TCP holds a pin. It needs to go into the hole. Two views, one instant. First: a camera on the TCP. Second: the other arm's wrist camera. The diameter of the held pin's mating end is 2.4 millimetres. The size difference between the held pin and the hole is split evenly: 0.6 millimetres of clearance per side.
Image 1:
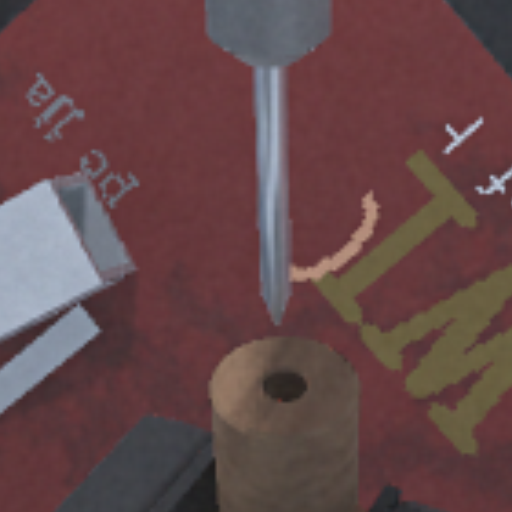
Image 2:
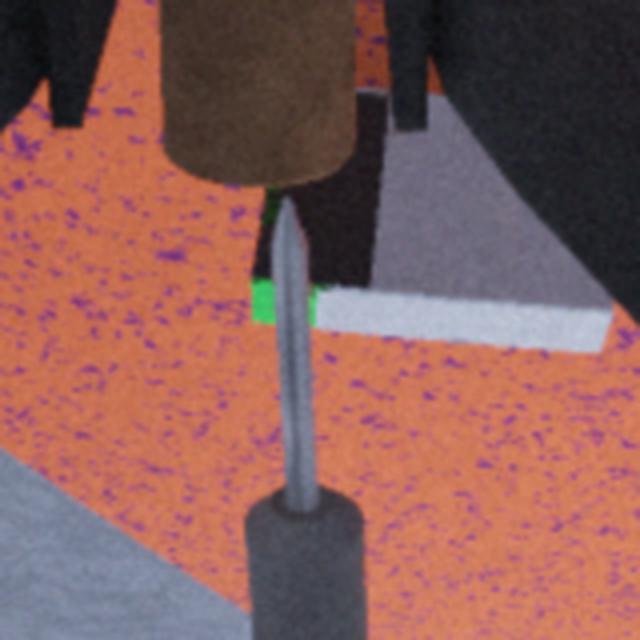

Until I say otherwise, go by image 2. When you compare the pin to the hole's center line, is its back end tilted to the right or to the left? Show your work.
Tip at [286, 197]
30 mm back along its center line: [305, 546]
If it were straight, that would be at [290, 563]
The difference has a component of 15.6 px to the right
At about 13.57 px/mm, that's 15.6 / 13.57 = 1.1 mm
Its back end leans asin(1.1 / 30) = 2° that way, so its tip points to the left
Final answer: Right

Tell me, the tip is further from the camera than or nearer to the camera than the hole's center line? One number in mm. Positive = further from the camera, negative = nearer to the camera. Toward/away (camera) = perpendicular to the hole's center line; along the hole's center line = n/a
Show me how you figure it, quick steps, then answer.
Image 2: tip at [286, 197], hole at [258, 151]
Image 1: tip at [277, 324], hole at [284, 383]
Let g be the gap along the axis, d the offset away from image 2's camera, and s the offset to the right in image 2
s ≈ 1.8 mm
In image 2 it looks 3.1 mm out along the axis: 0.92 g - 0.39 d = 3.1
In image 1 it looks 4.9 mm out along the axis: 0.69 g + 0.63 d + 0.35 s = 4.9
Solving: g = 4.3 mm, d = 2.1 mm
Final answer: 2.1

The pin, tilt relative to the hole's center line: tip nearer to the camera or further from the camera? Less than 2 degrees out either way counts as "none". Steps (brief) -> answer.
Tip at [286, 197]
30 mm back along its center line: [305, 546]
If it were straight, that would be at [290, 563]
The difference has a component of 15.6 px further from the camera
At about 7.97 px/mm, that's 15.6 / 7.97 = 2.0 mm
Its back end leans asin(2.0 / 30) = 4° that way, so its tip points nearer to the camera
Final answer: Nearer

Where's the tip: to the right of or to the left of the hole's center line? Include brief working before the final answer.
Tip at [286, 197], hole at [258, 151]
Gap along the axis ≈ 4.2 mm
Pushed straight in, it lands at [286, 138]
Its miss has a component of 27.5 px to the right
Scale that way ≈ 15.69 px/mm
Offset = 27.5 / 15.69 = 1.8 mm
Final answer: Right
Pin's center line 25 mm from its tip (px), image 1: [269, 58]
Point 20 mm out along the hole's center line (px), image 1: [280, 195]
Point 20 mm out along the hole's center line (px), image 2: [263, 419]
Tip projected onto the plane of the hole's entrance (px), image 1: [278, 360]

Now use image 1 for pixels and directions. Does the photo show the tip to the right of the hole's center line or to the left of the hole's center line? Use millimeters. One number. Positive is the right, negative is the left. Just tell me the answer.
-0.5
